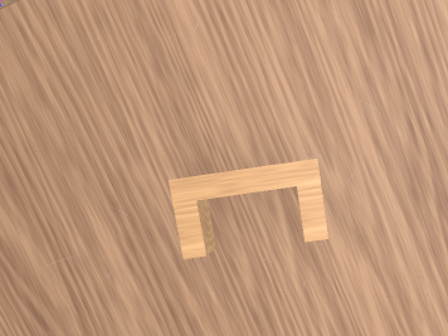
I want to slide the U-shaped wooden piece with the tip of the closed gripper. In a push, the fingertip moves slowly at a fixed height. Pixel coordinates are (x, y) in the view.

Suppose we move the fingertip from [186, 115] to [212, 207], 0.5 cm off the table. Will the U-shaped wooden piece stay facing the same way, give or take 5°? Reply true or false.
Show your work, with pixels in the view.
In the view, it goes mostly down.
The center of mass is at [250, 197].
The push's line passes left of the center of mass.
Pushing down, left of the center of mass, turns it counterclockwise.
Answer: false
